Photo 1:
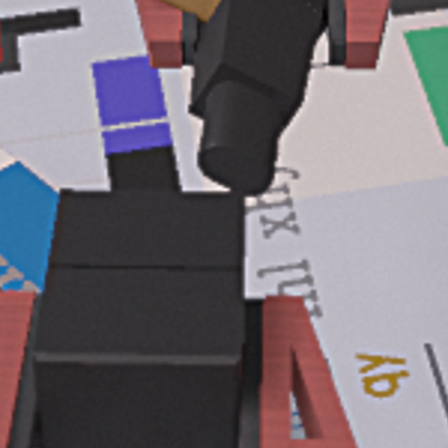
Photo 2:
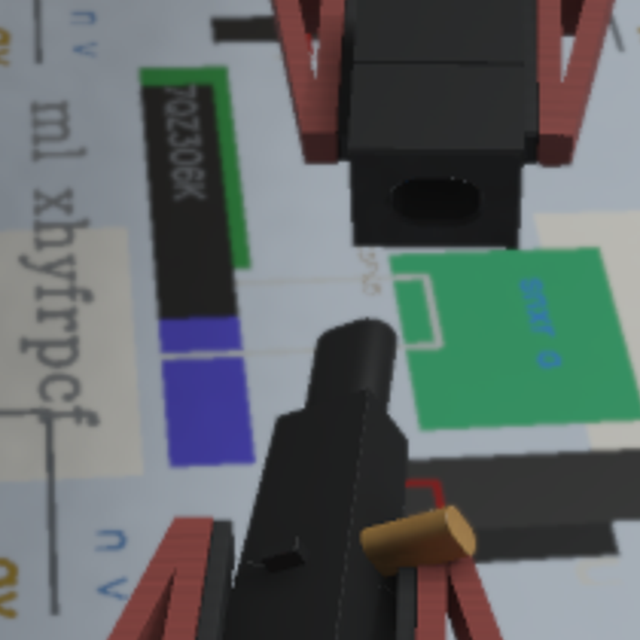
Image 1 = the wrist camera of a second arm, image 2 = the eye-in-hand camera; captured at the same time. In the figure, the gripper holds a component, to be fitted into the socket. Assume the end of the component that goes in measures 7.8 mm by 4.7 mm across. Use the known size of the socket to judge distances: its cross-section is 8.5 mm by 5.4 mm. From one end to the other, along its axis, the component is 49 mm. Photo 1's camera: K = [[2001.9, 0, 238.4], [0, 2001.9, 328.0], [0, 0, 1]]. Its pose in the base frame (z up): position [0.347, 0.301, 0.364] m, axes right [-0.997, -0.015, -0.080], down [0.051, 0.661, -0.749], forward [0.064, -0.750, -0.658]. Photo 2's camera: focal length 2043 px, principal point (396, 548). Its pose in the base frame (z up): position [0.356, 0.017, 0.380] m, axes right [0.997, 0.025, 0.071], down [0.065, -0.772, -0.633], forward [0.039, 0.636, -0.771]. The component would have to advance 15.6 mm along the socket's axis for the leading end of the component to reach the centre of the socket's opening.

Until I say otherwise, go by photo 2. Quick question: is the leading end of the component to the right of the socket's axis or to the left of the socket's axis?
left
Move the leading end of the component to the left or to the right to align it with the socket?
right
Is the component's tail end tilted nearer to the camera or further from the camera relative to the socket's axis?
nearer
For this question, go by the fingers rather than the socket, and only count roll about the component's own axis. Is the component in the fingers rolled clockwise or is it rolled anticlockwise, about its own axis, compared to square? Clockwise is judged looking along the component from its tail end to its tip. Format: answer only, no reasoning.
anticlockwise
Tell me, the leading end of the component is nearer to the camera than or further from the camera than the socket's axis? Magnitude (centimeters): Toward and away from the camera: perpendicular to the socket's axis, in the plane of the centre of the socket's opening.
further, 0.20 cm
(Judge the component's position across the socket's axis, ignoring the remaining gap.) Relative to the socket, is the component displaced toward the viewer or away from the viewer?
Away from the viewer
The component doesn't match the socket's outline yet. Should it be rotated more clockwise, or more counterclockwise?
It should be rotated more clockwise.
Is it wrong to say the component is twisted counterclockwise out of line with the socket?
No
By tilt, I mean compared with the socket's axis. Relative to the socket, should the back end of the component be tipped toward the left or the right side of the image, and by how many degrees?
Toward the right side, 4.3 degrees
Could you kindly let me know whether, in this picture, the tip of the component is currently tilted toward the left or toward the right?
The tip is tilted toward the right.
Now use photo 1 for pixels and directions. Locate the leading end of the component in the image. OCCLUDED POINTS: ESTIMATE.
(235, 171)
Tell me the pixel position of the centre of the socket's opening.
(154, 249)
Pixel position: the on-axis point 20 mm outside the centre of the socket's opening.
(165, 130)
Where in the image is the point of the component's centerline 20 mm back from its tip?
(253, 57)
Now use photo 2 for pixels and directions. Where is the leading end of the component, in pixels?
(357, 339)
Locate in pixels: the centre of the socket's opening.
(435, 203)
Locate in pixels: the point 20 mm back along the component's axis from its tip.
(329, 510)
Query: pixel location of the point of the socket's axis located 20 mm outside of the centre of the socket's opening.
(431, 366)
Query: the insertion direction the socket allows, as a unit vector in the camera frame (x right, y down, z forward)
[0.03, -0.82, 0.58]
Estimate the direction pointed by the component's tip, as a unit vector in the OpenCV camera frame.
[0.10, -0.78, 0.62]
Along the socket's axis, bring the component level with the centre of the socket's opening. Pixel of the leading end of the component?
(363, 214)
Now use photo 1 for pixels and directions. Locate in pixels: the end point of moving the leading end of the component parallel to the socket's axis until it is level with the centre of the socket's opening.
(231, 266)
